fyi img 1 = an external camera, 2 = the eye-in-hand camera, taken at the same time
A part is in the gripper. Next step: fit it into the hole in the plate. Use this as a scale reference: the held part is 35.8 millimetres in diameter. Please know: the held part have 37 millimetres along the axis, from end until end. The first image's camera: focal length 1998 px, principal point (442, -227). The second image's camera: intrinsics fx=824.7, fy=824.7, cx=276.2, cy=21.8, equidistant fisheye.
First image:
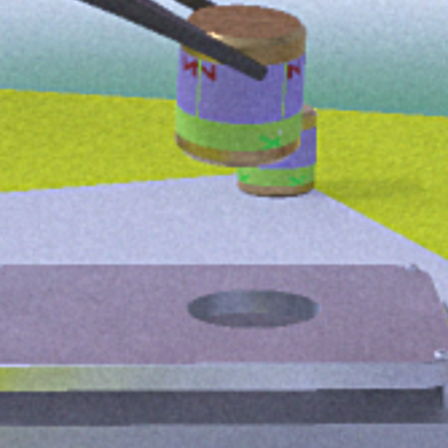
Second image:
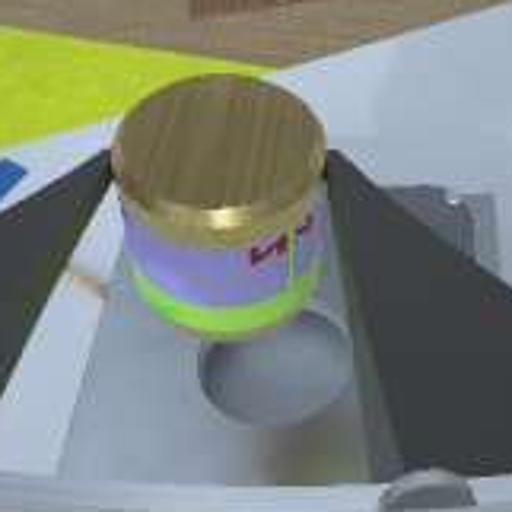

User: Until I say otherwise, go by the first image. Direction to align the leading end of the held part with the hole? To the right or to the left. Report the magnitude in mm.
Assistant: right, 6 mm
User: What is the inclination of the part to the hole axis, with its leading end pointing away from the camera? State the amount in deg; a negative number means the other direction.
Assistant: 9
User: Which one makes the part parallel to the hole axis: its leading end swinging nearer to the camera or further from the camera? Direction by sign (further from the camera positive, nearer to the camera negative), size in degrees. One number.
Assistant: -9
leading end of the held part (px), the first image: (237, 147)
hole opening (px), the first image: (253, 308)
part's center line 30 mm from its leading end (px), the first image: (242, 45)
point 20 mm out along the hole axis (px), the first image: (255, 238)
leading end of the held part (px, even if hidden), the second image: (227, 270)
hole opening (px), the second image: (273, 356)
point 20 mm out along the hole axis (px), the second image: (260, 313)
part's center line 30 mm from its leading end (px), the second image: (219, 166)
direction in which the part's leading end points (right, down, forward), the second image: [0.00, 0.80, 0.60]
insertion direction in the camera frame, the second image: [0.15, 0.79, 0.60]
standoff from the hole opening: 46 mm
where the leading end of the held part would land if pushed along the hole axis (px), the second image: (265, 378)
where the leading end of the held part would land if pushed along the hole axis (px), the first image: (232, 306)
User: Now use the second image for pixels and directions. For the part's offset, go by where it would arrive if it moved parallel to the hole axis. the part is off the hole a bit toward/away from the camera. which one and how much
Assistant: toward, 5 mm
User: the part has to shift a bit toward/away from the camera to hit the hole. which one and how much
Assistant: away, 5 mm
